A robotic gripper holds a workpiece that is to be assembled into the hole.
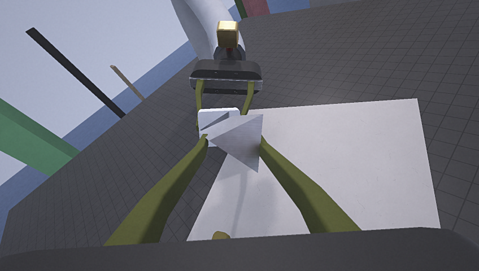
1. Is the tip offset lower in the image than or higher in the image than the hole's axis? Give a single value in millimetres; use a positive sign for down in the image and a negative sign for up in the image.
-0.1

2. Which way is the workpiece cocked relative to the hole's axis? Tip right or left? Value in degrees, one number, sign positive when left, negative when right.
8

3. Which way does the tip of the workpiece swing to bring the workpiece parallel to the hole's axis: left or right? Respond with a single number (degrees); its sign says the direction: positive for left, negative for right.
-8

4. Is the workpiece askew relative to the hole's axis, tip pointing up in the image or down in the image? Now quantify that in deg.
down, 10 deg

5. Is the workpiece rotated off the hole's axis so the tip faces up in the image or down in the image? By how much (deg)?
down, 10 deg

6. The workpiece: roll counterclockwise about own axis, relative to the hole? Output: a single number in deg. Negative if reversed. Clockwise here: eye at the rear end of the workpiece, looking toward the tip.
-9

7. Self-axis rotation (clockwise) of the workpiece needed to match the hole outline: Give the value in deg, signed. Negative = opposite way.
-9

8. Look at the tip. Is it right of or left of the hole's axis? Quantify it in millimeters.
left, 0.2 mm
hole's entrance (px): x=220, y=128
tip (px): x=220, y=133
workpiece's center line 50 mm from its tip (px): x=230, y=137
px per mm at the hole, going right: 0.8
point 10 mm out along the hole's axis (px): x=220, y=130
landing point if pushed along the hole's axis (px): x=219, y=128
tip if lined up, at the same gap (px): x=220, y=133
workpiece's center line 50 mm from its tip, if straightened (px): x=222, y=147
